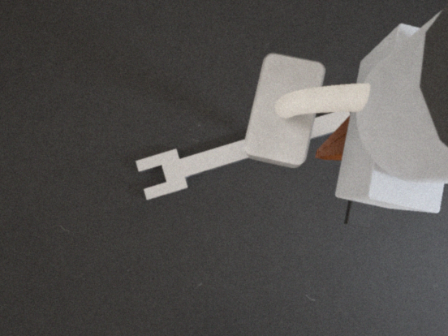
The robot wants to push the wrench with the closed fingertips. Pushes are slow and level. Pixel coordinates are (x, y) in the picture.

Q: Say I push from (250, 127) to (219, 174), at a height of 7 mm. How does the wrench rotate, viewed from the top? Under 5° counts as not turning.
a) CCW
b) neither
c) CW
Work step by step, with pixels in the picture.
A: In the picture, it goes mostly down.
The center of mass is at (237, 152).
The push's line passes through the center of mass.
Pushing down, through the center of mass, slides it with almost no turn.
Answer: b
